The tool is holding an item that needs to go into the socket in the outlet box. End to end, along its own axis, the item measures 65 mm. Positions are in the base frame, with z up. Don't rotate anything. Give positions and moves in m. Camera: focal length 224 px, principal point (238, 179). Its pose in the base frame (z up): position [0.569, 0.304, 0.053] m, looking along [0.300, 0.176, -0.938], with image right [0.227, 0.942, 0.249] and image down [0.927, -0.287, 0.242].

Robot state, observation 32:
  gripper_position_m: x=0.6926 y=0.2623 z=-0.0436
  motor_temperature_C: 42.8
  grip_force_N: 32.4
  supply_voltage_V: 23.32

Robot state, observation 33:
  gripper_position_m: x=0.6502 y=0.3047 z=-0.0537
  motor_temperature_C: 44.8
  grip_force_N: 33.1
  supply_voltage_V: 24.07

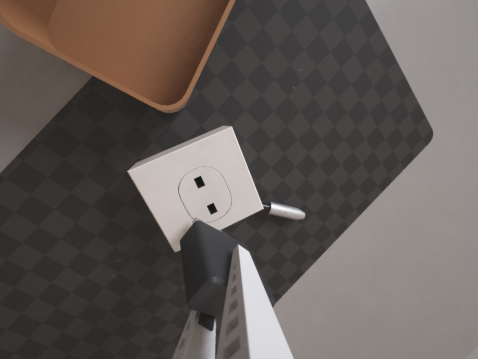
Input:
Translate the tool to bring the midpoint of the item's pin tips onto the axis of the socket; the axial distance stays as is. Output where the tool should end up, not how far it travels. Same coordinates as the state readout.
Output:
x=0.6278 y=0.3086 z=-0.0537
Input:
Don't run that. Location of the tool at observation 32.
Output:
x=0.6926 y=0.2623 z=-0.0436
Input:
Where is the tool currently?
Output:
x=0.6502 y=0.3047 z=-0.0537
